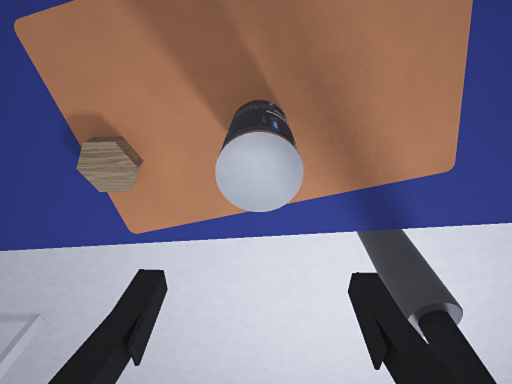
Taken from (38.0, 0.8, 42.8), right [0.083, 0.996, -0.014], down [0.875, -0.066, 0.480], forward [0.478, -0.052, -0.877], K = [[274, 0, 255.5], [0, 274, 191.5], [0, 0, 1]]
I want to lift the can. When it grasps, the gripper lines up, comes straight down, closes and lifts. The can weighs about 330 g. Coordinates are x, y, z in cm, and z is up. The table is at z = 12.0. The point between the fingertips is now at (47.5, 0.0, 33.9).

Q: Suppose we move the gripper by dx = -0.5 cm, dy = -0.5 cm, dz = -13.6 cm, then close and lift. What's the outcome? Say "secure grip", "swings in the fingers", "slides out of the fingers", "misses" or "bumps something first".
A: secure grip
